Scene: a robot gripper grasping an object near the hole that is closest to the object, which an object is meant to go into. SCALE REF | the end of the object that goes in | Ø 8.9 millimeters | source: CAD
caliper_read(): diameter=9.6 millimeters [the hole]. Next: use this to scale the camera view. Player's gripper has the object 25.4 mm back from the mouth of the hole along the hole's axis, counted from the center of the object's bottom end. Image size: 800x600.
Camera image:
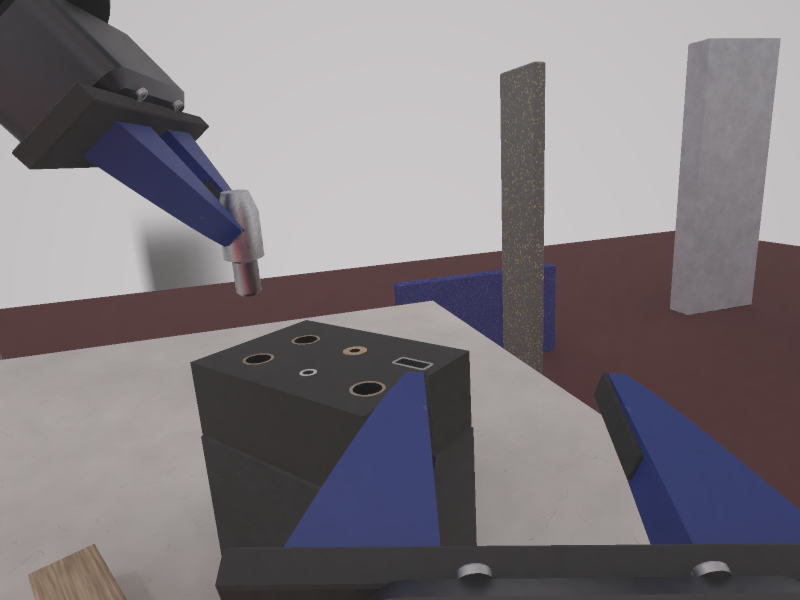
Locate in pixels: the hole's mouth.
(258, 358)
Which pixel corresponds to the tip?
(249, 293)
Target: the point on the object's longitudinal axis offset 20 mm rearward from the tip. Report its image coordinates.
(241, 240)
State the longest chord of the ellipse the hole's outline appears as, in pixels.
26
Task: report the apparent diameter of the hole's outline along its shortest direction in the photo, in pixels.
8
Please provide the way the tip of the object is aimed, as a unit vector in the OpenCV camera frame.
[0.04, 0.94, 0.33]
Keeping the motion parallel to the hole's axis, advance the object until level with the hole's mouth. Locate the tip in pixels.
(258, 359)
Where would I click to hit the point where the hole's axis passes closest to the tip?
(249, 293)
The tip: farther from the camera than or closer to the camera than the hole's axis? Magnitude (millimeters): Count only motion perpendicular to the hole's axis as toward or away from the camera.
0.0 mm
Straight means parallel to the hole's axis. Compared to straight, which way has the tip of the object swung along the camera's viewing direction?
Away from the camera
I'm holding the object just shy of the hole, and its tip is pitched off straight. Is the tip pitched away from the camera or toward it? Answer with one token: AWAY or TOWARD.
AWAY
